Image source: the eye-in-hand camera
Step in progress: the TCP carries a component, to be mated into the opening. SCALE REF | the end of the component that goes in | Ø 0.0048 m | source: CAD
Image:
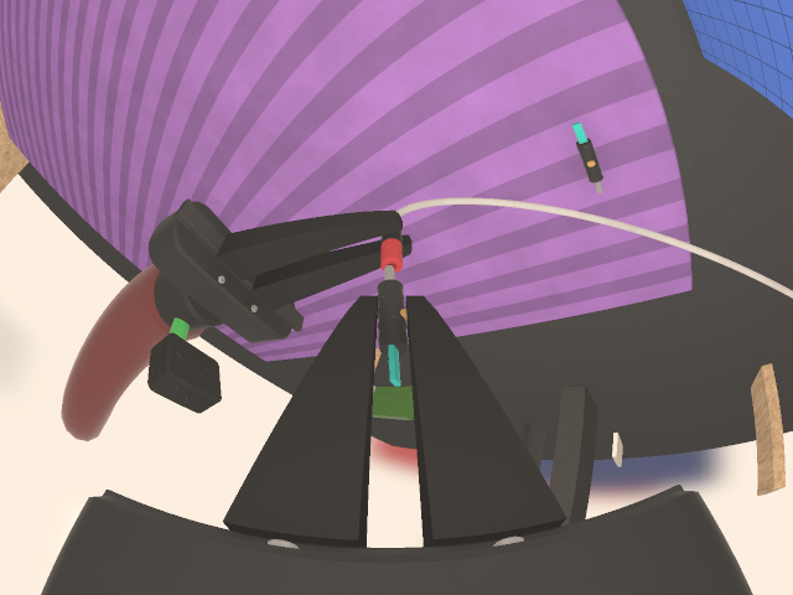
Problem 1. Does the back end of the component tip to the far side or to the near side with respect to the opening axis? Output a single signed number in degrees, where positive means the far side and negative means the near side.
-3

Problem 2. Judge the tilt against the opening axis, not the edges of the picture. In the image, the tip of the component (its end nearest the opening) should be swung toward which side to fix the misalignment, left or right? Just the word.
right

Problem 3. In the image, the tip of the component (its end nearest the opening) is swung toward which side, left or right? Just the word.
left

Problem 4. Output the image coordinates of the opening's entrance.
(391,266)

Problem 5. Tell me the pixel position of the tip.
(389,267)

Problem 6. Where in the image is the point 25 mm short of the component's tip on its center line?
(391,308)

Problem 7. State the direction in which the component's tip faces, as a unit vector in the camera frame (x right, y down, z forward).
[-0.05, -0.77, 0.63]

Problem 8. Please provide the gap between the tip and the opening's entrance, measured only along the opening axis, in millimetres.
1.3

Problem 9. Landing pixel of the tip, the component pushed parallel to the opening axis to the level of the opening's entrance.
(389,265)

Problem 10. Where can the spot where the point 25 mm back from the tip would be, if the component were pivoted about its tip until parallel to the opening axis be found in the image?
(389,309)

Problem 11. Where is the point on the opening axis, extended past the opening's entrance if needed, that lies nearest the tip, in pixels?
(391,268)
